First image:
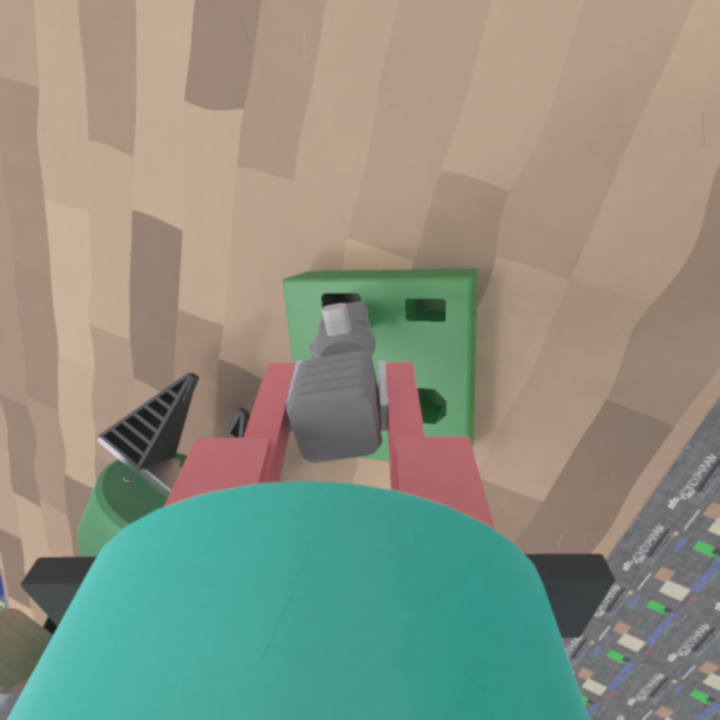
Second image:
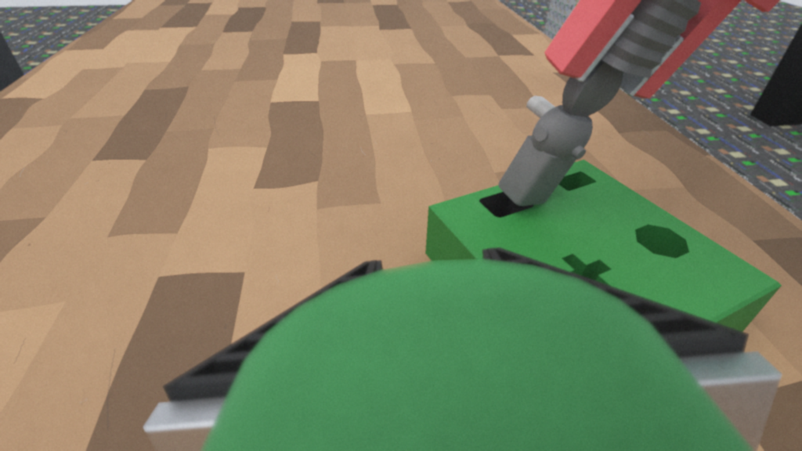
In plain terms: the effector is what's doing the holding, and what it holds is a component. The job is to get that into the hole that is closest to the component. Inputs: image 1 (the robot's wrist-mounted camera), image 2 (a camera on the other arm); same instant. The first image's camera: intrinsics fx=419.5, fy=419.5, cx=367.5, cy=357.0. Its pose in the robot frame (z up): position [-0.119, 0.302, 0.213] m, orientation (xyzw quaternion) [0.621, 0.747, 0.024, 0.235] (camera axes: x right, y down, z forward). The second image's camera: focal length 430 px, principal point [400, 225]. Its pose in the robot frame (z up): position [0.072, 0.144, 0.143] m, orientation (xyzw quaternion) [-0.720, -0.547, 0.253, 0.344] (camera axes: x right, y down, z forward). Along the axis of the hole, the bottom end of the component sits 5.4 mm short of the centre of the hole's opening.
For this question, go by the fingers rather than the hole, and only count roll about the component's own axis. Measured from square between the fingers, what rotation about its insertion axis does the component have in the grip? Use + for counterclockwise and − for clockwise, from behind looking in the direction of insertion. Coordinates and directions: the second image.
10°

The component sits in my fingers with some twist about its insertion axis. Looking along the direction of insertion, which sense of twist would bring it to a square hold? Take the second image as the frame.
Clockwise

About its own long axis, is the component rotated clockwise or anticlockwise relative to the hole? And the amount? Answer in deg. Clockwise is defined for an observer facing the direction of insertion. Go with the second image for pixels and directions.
anticlockwise, 5°

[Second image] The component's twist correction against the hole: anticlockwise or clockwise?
The twist correction is clockwise.

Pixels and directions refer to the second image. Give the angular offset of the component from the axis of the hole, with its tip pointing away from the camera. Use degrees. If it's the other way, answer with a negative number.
-8

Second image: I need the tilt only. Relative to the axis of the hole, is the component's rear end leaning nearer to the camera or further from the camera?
further

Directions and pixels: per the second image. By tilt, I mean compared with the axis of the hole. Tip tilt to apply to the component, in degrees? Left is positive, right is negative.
-19°

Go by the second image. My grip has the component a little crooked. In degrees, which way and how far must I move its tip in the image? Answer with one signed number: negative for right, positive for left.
-19°

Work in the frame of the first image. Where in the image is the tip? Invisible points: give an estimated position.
[347, 318]

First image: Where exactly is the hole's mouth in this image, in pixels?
[341, 308]

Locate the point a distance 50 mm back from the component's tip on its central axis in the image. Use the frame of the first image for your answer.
[341, 369]

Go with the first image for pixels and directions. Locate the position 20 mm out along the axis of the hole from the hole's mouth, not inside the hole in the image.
[324, 319]

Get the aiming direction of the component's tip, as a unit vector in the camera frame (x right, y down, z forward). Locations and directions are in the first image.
[0.00, -0.45, 0.89]

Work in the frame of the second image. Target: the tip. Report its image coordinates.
[521, 194]

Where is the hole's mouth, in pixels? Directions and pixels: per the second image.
[506, 202]

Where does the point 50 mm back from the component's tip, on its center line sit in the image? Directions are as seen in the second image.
[591, 88]

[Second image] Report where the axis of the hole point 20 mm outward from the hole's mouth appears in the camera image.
[514, 164]

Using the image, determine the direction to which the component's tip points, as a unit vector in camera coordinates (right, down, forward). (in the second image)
[-0.36, 0.73, 0.58]

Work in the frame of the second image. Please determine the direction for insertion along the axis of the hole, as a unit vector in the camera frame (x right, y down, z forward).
[-0.01, 0.77, 0.64]

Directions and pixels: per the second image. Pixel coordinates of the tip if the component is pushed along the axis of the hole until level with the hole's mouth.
[519, 204]

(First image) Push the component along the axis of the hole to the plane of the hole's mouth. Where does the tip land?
[351, 315]

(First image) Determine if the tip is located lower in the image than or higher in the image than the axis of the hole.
lower

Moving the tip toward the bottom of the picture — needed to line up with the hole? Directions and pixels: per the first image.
no

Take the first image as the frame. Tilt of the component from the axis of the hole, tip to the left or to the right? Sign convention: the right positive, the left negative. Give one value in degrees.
-19

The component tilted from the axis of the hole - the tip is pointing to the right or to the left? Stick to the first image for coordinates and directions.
left

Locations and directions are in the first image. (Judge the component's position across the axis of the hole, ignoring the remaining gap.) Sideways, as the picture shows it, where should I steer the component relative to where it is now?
Further left

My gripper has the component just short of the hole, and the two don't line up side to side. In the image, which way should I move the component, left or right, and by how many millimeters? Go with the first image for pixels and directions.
Left, 4.8 mm
